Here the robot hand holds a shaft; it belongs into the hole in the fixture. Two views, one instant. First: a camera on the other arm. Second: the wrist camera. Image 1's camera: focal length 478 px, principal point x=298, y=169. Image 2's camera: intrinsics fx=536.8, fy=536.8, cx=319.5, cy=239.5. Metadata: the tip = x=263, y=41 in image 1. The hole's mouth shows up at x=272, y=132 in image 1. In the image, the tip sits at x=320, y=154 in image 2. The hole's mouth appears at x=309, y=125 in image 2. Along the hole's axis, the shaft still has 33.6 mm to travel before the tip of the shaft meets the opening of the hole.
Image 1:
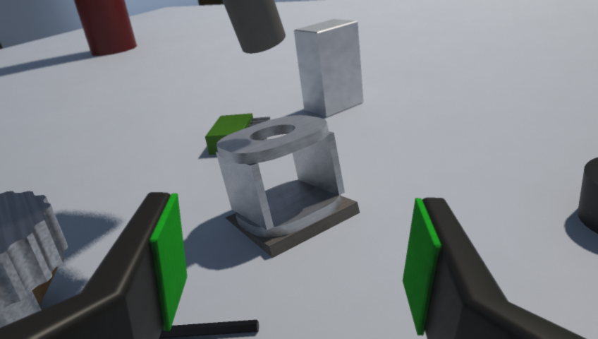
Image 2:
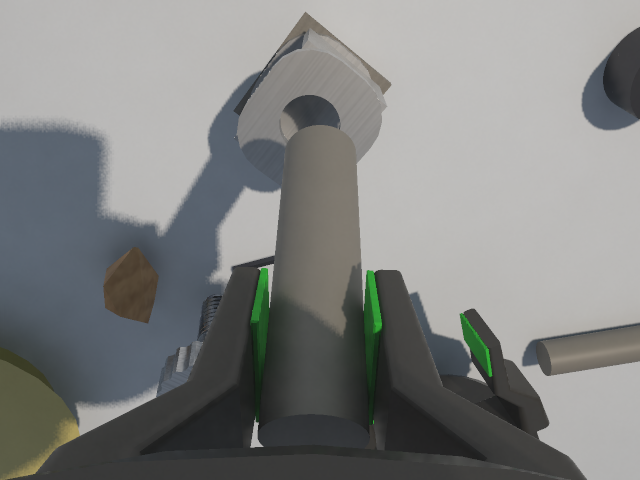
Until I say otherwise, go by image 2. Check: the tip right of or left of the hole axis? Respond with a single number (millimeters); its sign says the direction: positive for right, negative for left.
3
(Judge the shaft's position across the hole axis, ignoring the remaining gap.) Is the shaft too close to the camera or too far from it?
Too close
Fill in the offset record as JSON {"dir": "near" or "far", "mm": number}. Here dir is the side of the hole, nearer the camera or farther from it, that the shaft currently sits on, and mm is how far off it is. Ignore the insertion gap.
{"dir": "near", "mm": 3}
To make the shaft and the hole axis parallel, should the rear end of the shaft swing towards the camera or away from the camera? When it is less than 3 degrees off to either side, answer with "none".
Towards
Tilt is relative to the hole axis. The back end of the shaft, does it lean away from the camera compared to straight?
Yes
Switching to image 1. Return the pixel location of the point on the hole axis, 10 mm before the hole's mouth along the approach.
x=266, y=107
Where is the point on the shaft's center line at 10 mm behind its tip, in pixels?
x=254, y=16
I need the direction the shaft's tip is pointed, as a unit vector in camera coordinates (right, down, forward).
[0.29, 0.75, 0.59]
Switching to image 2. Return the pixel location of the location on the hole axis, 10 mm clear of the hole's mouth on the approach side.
x=309, y=136
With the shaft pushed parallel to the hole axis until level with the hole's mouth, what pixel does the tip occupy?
x=321, y=115
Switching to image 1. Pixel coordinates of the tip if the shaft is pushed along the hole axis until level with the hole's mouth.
x=282, y=128
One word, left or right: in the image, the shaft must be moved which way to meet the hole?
left
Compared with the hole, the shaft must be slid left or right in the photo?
Left
